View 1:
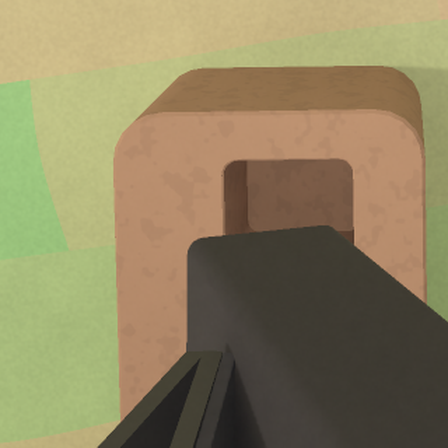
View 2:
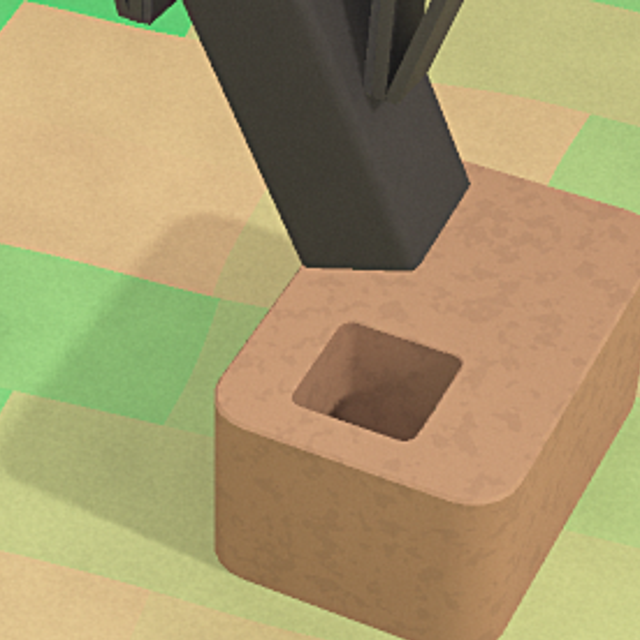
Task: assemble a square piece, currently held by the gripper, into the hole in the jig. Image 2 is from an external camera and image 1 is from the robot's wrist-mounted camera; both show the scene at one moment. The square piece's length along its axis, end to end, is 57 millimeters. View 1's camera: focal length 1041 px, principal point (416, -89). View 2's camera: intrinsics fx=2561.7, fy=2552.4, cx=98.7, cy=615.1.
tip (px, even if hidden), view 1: (262, 307)
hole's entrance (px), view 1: (289, 223)
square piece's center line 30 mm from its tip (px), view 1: (352, 426)
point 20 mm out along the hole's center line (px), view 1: (269, 288)
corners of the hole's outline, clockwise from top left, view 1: (223, 161), (352, 159), (354, 285), (225, 288)
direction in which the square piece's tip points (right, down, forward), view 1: [-0.37, 0.04, 0.93]
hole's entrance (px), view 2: (377, 379)
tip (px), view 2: (387, 227)
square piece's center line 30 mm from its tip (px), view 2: (298, 16)
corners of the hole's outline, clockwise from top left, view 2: (344, 317), (466, 357), (411, 443), (286, 400)
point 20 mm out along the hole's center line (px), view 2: (384, 256)
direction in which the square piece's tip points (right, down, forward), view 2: [0.39, 0.67, 0.63]
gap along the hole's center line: 0.024 m
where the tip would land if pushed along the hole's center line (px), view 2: (378, 379)
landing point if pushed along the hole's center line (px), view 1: (288, 224)
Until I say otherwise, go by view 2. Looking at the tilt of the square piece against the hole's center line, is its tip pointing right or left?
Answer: right
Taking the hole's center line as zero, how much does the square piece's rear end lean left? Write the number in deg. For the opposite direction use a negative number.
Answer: 21
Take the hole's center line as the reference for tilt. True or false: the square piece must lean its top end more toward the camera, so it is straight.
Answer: True
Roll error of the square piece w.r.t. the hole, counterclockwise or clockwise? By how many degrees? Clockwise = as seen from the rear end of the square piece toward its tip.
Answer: clockwise, 2°
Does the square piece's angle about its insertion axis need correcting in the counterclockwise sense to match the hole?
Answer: Yes.
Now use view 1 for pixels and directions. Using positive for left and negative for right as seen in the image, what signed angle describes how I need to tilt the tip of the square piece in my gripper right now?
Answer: -19°
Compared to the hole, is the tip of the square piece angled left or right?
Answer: Left.
